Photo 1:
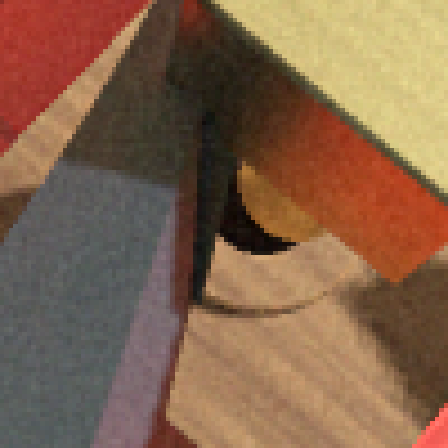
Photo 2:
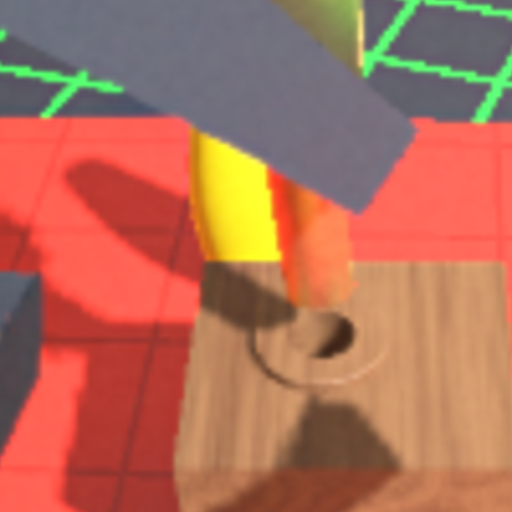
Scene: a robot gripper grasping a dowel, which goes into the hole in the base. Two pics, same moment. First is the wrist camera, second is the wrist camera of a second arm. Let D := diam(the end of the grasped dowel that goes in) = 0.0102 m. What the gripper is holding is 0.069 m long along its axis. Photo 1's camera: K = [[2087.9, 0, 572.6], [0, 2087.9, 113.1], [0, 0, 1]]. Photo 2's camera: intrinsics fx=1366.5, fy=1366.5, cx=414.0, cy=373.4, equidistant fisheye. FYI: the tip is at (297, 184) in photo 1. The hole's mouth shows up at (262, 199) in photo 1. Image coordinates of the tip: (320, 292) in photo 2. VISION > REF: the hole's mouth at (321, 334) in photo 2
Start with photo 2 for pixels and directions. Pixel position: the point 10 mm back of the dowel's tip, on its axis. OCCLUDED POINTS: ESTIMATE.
(312, 239)

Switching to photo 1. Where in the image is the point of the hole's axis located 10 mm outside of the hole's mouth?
(278, 174)

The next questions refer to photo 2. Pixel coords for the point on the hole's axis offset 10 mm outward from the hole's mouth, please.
(319, 285)

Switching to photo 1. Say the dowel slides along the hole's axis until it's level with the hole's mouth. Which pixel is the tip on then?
(279, 210)

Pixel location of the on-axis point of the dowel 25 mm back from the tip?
(336, 128)

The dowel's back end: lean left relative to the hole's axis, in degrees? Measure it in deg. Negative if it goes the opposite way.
2

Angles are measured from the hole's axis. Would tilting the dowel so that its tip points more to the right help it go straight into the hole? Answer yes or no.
no

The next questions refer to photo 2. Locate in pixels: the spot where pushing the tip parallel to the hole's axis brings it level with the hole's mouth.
(323, 343)

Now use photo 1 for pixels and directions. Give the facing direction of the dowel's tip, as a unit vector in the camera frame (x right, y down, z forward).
[-0.24, 0.20, 0.95]

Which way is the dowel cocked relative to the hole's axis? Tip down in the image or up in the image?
Up

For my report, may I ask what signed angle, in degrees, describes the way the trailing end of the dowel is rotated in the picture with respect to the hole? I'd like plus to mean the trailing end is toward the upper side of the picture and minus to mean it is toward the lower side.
-4°

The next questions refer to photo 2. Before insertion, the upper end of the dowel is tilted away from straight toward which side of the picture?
Left

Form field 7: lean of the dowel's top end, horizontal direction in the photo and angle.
Left, 4°

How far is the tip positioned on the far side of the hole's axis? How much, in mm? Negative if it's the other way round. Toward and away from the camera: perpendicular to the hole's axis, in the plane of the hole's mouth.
-2

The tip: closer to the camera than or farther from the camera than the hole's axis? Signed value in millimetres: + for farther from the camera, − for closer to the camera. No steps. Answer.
-2
